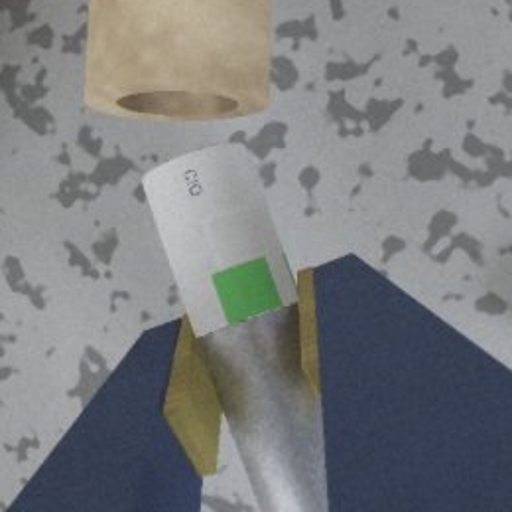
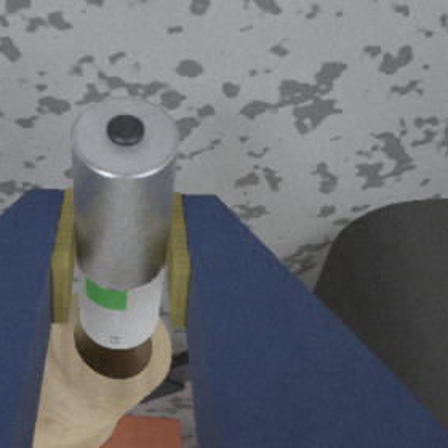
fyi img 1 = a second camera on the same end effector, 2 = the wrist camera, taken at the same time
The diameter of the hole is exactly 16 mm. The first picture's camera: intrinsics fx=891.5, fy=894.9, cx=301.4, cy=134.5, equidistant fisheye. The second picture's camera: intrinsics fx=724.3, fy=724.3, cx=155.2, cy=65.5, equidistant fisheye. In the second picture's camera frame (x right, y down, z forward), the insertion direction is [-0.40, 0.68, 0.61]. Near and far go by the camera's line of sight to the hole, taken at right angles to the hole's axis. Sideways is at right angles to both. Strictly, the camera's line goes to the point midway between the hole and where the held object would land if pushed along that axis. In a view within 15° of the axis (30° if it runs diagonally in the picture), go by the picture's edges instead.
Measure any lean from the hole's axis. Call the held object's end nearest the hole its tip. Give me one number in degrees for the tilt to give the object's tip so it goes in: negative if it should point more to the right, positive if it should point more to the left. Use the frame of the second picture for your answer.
+17°

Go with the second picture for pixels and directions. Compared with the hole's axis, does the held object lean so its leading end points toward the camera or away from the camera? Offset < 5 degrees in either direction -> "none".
away

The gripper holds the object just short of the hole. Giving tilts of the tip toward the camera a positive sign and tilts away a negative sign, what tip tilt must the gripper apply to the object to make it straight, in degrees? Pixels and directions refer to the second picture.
+12°
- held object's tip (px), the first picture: (193, 162)
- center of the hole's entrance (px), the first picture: (177, 104)
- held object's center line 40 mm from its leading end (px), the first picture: (300, 455)
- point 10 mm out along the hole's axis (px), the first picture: (176, 180)
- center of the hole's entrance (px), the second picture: (113, 341)
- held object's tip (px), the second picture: (119, 315)
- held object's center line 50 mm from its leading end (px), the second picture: (125, 133)
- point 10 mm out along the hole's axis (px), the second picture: (133, 319)
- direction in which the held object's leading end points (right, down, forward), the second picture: [-0.06, 0.74, 0.67]
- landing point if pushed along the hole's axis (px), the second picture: (105, 331)
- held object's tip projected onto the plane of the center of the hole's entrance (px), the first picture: (193, 106)
